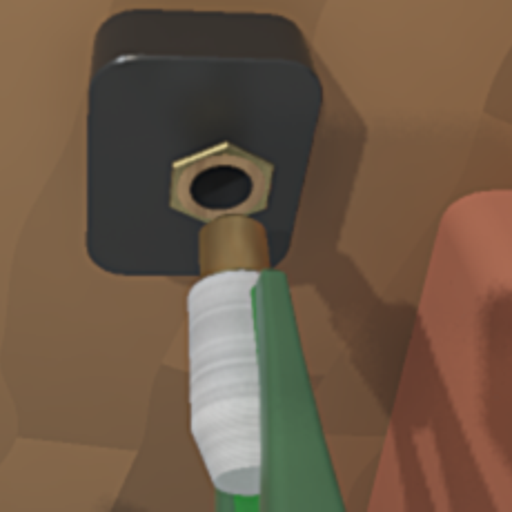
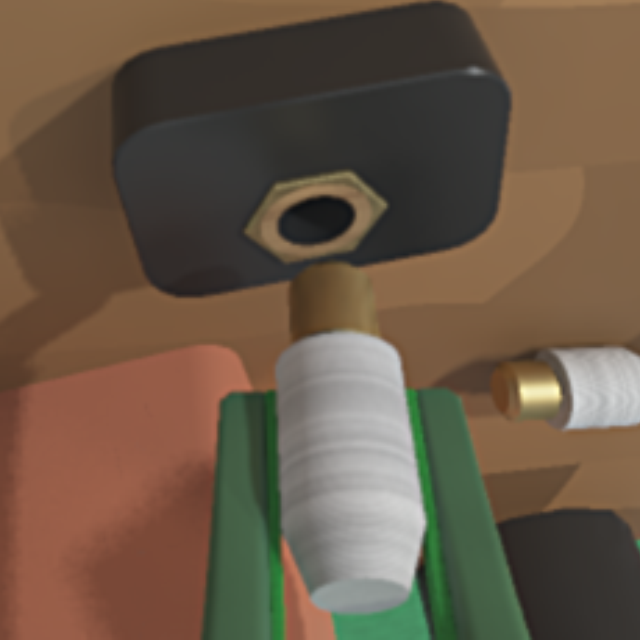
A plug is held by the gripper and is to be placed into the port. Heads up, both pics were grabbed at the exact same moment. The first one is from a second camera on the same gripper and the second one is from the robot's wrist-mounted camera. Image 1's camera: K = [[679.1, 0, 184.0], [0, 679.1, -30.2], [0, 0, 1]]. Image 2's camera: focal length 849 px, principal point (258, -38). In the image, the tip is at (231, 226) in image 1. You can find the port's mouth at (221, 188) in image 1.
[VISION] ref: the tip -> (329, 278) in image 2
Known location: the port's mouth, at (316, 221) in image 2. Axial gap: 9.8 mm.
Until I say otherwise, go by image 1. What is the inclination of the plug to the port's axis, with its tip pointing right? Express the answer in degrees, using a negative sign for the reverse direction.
3

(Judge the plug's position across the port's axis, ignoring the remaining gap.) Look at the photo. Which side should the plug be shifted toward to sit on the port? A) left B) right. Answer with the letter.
A

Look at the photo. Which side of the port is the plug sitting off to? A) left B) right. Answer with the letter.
B

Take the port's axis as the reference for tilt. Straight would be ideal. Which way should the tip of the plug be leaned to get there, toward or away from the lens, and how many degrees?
Away from the lens, 7°

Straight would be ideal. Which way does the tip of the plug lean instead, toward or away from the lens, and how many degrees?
Toward the lens, 7°
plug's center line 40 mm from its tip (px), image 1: (252, 471)
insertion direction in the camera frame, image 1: [-0.05, -0.49, 0.87]
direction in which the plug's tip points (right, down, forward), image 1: [-0.02, -0.59, 0.81]
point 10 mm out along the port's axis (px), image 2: (329, 275)
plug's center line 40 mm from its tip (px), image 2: (358, 585)
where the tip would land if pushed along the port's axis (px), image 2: (316, 225)
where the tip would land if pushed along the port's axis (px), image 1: (226, 188)
